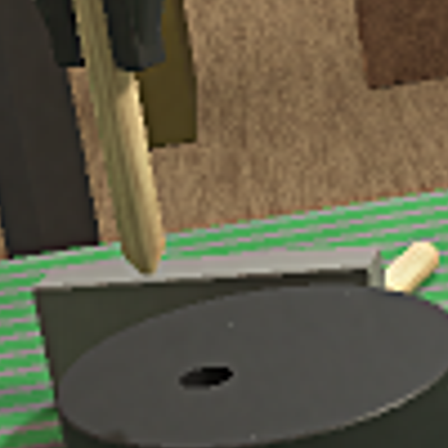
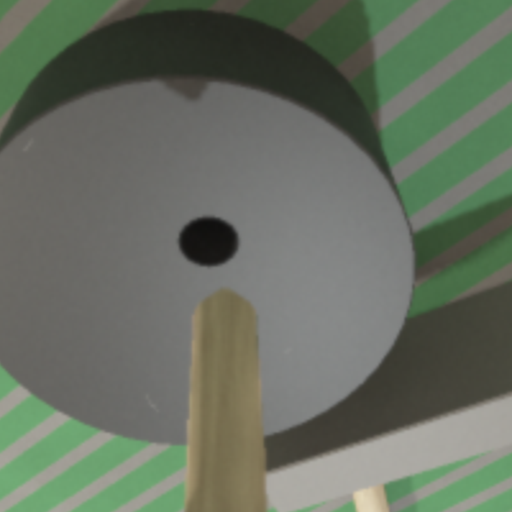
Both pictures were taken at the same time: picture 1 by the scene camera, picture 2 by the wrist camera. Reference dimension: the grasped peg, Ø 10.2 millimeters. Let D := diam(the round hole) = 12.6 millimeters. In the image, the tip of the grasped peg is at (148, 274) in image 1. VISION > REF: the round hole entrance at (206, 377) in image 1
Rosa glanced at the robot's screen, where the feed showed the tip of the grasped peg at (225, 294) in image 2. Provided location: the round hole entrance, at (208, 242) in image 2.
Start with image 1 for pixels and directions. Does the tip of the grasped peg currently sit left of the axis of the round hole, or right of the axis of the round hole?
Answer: left

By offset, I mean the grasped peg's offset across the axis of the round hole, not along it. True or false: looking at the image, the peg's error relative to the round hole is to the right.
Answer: False

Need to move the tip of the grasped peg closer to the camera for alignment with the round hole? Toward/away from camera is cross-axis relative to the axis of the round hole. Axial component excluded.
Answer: no

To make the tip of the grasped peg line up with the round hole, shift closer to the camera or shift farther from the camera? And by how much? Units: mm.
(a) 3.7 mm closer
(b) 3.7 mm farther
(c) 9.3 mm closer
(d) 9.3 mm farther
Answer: b

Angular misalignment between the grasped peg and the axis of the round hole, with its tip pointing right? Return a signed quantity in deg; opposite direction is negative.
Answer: 0
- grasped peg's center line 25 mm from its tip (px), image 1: (128, 169)
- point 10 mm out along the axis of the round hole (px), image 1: (199, 337)
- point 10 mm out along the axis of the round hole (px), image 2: (207, 271)
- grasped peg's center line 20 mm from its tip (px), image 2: (225, 378)
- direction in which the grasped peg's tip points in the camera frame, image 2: [0.02, -0.55, 0.84]
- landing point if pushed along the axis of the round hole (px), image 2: (224, 205)
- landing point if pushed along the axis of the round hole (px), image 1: (170, 389)
